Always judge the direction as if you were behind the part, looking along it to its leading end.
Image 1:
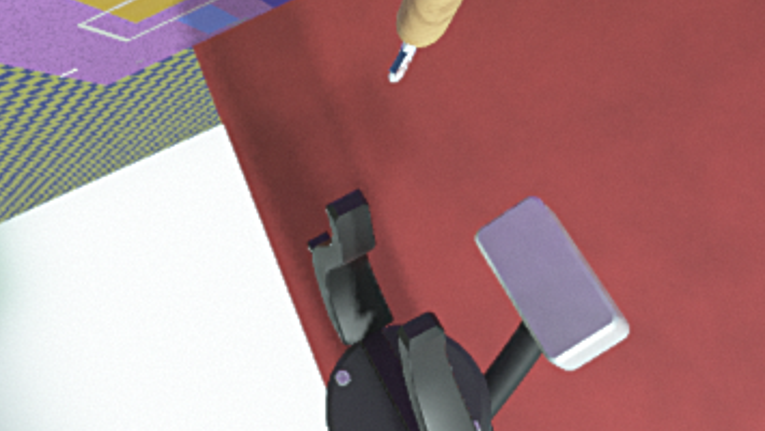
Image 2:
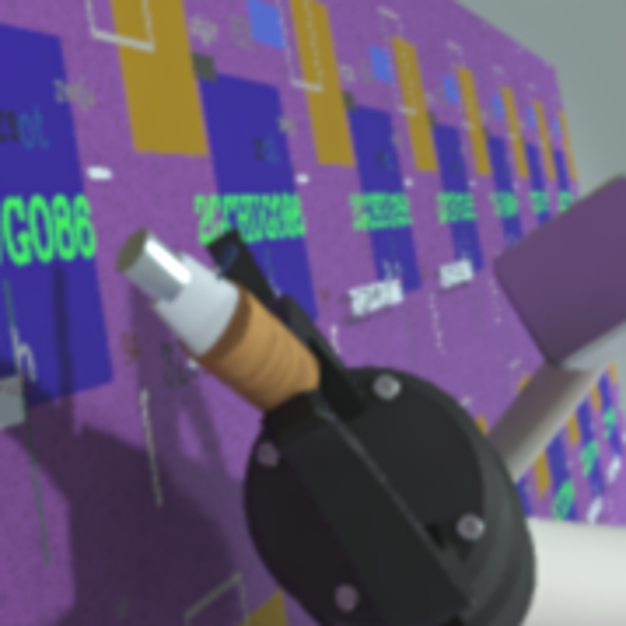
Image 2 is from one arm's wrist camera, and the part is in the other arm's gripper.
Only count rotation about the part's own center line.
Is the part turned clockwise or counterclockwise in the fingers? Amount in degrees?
28.7° clockwise

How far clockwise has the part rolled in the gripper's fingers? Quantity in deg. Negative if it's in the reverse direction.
28.7
